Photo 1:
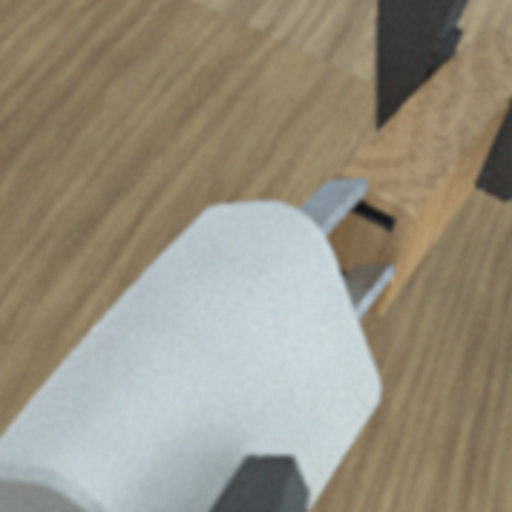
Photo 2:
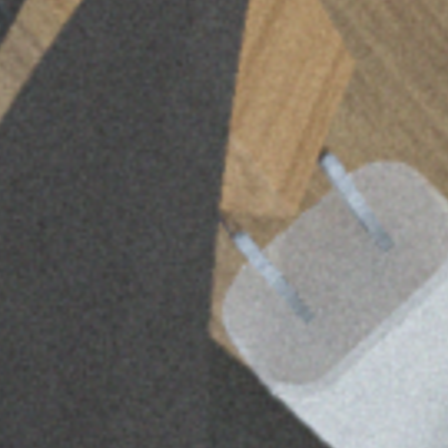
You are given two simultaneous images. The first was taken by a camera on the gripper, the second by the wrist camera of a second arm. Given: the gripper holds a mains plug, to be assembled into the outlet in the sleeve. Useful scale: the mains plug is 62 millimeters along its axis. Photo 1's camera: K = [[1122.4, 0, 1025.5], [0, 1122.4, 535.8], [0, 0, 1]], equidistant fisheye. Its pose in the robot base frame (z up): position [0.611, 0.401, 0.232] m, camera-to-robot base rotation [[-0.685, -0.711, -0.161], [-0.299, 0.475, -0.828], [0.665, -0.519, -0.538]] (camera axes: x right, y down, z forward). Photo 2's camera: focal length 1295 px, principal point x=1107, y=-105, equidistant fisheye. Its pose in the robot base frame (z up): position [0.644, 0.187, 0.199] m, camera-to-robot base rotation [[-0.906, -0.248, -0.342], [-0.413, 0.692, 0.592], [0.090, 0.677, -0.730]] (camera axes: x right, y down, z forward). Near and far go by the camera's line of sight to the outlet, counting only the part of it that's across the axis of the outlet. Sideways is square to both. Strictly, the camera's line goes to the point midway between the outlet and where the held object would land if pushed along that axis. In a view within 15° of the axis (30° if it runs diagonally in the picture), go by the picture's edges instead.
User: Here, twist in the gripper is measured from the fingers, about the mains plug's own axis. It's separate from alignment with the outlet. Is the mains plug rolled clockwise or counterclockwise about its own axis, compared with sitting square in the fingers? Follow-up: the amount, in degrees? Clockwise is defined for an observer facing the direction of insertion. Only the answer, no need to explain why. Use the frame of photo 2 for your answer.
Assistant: 0°
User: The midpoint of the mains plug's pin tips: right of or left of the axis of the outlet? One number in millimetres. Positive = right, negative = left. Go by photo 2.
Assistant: -4.0
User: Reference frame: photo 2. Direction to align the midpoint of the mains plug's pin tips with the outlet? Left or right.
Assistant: Right
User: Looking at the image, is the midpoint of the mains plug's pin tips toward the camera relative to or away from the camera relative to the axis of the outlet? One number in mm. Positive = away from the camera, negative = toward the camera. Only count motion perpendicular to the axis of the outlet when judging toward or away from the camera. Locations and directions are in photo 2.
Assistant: -2.8
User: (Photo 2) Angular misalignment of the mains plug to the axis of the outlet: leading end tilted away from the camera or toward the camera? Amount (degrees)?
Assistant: Toward, 2°
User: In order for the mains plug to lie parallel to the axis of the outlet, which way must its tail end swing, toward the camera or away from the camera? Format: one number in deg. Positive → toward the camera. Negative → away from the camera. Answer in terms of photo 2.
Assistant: 2
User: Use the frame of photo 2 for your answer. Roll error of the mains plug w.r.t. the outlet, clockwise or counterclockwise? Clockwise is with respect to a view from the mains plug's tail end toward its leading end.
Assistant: Counterclockwise
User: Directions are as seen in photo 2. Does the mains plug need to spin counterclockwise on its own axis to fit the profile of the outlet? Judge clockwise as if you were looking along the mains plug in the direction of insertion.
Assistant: No
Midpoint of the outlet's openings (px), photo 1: x=359, y=248
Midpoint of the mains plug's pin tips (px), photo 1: x=362, y=226
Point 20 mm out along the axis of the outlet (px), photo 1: x=288, y=342
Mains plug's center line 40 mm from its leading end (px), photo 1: x=193, y=434
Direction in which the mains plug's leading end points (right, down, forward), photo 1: [0.06, -0.72, 0.69]
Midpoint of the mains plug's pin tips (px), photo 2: x=268, y=179
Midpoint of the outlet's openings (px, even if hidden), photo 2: x=280, y=134
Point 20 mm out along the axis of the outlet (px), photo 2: x=357, y=236
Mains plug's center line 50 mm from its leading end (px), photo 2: x=434, y=386
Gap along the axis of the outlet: 1.2 mm
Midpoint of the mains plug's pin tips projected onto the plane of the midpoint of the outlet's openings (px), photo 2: x=263, y=172
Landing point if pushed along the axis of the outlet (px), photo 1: x=366, y=221
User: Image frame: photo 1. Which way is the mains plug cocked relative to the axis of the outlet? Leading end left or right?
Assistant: Right
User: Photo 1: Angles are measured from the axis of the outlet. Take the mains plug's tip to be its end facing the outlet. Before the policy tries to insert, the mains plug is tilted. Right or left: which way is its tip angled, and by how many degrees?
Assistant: Right, 2 degrees
